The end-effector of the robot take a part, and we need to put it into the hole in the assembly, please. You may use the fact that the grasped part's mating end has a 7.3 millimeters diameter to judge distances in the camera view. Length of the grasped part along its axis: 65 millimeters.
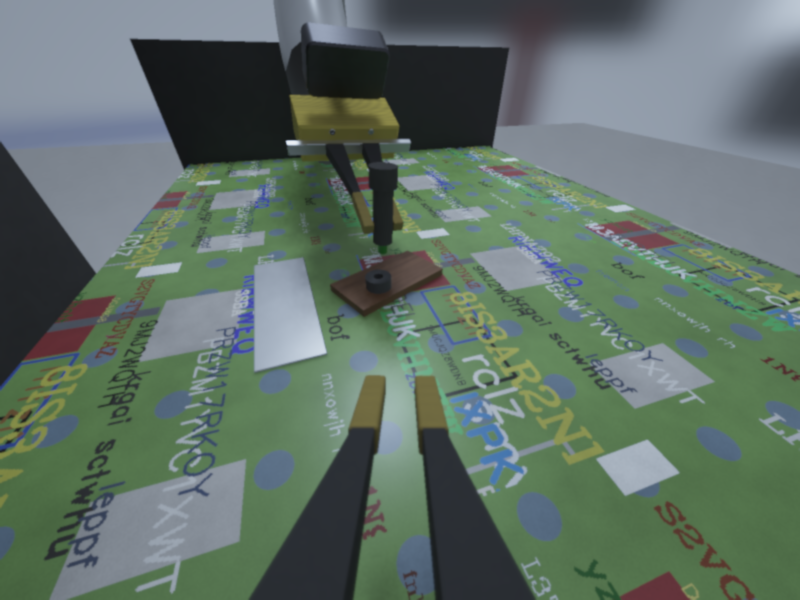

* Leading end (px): (382, 252)
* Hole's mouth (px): (378, 276)
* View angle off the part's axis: 63 degrees
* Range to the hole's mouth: 26.3 cm
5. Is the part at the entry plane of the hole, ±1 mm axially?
No
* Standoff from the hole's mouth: 21 mm
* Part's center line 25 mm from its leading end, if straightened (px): (381, 222)
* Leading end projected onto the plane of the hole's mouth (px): (383, 274)
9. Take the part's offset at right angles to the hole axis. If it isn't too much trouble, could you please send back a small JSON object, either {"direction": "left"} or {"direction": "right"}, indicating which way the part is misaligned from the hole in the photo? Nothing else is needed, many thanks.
{"direction": "right"}
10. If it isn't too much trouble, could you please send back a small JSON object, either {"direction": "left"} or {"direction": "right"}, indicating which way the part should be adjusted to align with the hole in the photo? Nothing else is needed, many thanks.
{"direction": "left"}
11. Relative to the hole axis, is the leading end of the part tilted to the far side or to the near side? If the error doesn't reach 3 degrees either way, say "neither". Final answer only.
neither
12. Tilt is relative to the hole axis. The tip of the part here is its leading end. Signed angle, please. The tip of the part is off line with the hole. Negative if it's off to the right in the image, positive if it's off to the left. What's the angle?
2°
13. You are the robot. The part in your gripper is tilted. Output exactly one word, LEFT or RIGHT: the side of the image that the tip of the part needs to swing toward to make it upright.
RIGHT
